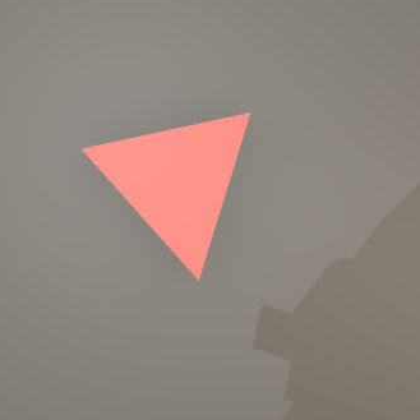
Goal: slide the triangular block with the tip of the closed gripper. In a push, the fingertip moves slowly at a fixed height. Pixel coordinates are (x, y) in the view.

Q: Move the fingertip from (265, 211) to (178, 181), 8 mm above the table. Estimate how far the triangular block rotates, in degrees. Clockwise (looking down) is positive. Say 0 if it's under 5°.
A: 0
